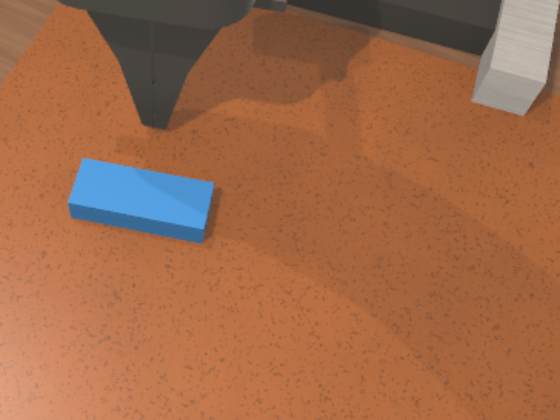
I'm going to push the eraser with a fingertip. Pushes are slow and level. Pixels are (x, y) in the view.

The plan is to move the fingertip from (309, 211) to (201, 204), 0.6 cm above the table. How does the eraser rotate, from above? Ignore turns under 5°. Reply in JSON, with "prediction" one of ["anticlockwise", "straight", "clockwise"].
{"prediction": "straight"}
